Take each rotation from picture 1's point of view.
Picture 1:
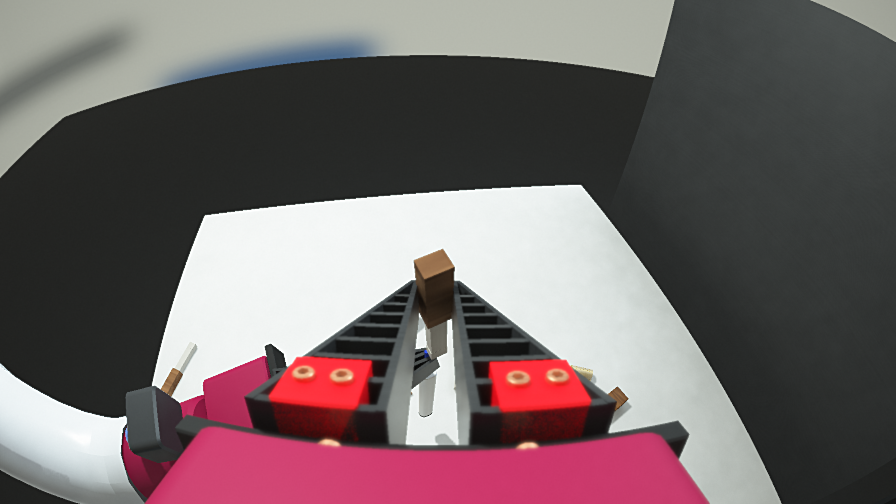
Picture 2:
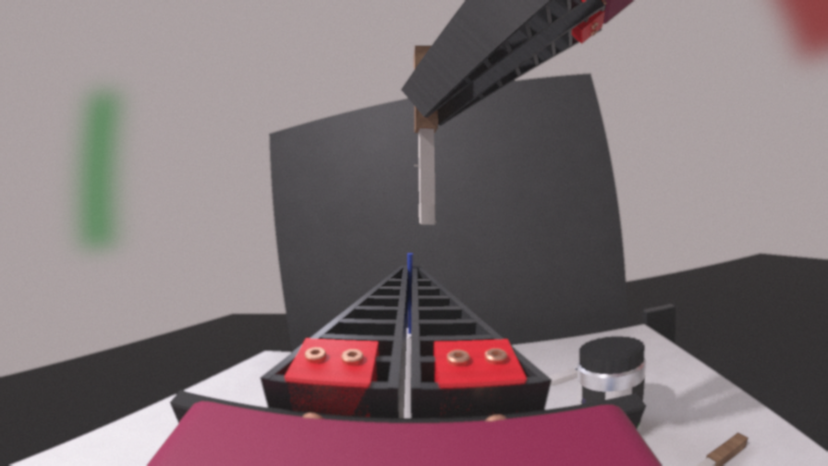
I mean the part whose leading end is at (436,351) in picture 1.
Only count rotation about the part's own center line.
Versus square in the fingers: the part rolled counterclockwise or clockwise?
Counterclockwise

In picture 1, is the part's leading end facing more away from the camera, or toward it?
Away

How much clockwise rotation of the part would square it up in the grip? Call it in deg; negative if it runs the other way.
27
